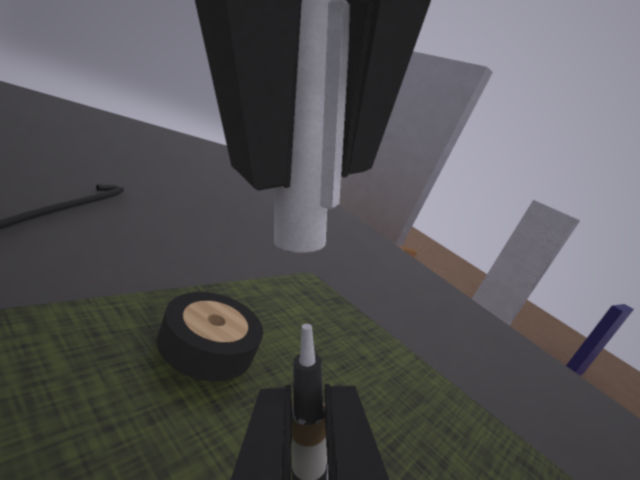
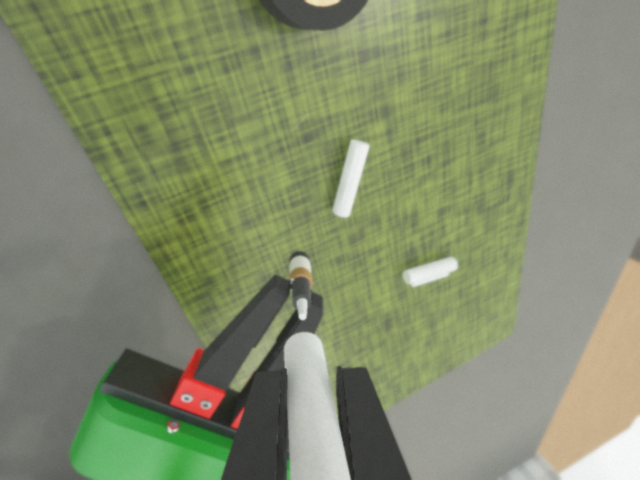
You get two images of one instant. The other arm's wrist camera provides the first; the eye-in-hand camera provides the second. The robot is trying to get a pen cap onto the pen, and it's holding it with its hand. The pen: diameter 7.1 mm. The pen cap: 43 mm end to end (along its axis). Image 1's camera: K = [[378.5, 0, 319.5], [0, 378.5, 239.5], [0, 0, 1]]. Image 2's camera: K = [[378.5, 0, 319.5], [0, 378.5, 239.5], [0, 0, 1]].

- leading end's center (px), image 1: (300, 243)
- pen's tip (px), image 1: (306, 326)
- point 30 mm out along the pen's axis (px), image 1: (304, 190)
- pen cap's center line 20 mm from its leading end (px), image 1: (302, 141)
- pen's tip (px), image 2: (302, 316)
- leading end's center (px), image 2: (303, 348)
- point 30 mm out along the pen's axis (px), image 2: (306, 380)
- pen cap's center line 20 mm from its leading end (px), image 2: (310, 402)
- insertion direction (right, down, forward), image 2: [-0.07, -0.33, 0.94]
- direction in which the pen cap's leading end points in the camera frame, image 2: [-0.12, -0.33, 0.94]
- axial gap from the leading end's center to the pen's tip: 19 mm
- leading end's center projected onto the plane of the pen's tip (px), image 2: (301, 312)
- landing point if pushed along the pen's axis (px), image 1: (301, 323)
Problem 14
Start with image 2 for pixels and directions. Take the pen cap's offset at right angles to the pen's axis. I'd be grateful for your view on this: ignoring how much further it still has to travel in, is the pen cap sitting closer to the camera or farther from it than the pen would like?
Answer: closer
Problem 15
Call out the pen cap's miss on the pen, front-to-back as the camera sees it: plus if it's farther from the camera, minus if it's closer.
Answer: -1 mm
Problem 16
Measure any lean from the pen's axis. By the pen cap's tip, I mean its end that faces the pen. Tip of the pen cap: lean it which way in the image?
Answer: Right
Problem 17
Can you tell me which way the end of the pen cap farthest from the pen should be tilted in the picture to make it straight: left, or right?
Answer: Left
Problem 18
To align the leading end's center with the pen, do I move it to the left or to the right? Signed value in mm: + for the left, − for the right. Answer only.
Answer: 0
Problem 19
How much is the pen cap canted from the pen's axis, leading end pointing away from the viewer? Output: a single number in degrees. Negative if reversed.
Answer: 0
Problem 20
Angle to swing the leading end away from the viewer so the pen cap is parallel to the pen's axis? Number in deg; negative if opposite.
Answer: 0
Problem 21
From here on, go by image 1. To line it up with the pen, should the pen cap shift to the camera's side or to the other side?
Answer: the camera's side
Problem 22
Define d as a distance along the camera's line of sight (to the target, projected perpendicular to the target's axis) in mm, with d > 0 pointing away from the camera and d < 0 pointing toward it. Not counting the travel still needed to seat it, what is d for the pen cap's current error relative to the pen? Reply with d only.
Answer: 1
